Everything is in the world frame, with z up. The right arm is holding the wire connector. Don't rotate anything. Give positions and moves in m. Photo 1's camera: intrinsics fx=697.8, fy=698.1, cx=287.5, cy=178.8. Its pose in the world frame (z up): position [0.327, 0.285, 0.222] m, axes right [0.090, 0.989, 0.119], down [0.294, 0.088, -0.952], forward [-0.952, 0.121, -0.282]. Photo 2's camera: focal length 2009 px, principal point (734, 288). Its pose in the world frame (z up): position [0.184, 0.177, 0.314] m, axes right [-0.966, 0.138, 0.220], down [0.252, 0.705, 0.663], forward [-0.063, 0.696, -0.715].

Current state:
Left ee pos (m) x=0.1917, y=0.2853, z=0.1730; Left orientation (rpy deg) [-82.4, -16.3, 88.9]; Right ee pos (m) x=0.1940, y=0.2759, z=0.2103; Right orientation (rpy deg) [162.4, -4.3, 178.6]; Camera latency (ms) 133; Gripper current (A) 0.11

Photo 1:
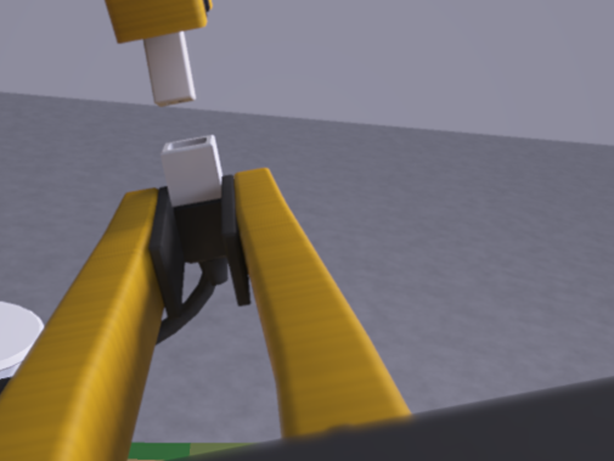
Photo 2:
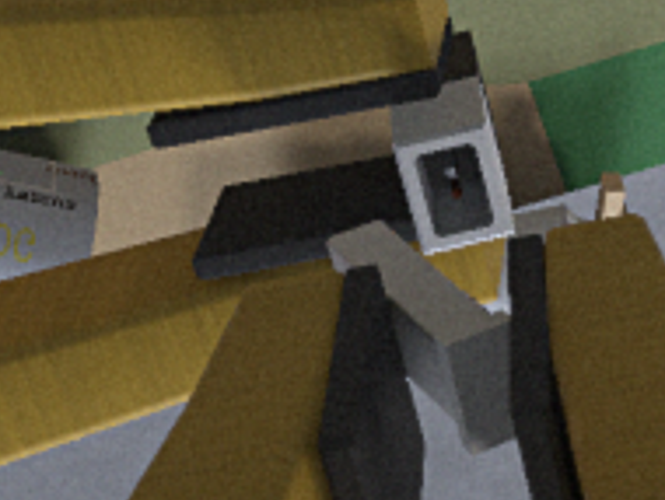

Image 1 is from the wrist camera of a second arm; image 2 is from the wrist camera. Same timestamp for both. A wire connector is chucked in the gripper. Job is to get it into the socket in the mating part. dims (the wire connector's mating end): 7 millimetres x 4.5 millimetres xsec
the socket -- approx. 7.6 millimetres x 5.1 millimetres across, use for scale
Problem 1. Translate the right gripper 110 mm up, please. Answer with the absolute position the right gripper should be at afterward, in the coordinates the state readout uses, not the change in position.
x=0.1940, y=0.2759, z=0.3203

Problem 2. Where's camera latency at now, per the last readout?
133 ms
